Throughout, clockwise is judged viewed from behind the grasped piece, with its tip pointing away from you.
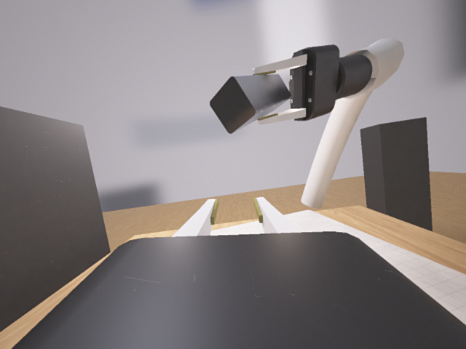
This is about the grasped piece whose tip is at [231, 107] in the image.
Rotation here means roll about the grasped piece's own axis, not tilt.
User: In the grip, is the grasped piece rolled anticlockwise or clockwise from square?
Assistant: clockwise

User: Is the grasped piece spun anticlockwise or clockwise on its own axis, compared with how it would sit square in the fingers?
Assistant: clockwise
